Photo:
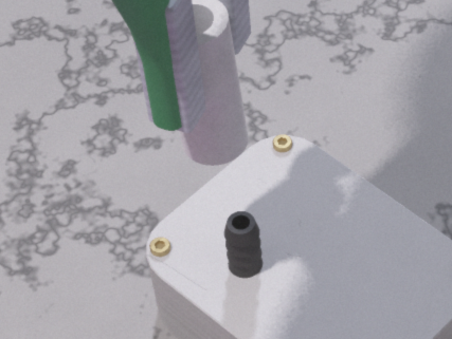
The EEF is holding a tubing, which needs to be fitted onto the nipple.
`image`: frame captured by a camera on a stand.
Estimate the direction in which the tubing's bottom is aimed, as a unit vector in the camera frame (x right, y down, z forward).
[0.00, 0.58, 0.81]

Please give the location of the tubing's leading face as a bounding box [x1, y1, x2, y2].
[182, 116, 248, 166]

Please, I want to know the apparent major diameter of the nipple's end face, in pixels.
29 px

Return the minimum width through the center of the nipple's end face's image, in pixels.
23 px

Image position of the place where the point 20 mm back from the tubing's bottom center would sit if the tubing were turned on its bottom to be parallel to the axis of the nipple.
(207, 75)

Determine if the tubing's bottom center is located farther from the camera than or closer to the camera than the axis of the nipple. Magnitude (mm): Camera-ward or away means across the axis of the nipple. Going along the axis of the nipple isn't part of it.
Farther, 6.5 mm

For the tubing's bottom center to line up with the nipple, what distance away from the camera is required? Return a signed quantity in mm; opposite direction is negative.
-6.5

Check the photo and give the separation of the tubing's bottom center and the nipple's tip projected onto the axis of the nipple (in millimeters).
20.2 mm

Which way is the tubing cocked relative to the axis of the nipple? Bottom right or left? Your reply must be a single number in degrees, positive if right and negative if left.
3

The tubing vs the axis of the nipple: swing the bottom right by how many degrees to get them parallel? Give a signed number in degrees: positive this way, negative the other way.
-3

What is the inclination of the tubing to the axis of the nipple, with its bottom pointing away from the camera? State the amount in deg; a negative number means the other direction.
-2

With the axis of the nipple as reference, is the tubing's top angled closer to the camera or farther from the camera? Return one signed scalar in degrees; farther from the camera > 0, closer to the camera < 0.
2

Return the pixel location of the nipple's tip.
(240, 222)

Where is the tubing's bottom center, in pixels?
(215, 141)

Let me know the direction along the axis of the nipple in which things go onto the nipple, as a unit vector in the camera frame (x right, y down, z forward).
[-0.06, 0.56, 0.83]

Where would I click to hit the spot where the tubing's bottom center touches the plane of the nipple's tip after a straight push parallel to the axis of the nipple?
(223, 199)

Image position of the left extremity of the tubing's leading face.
(182, 145)
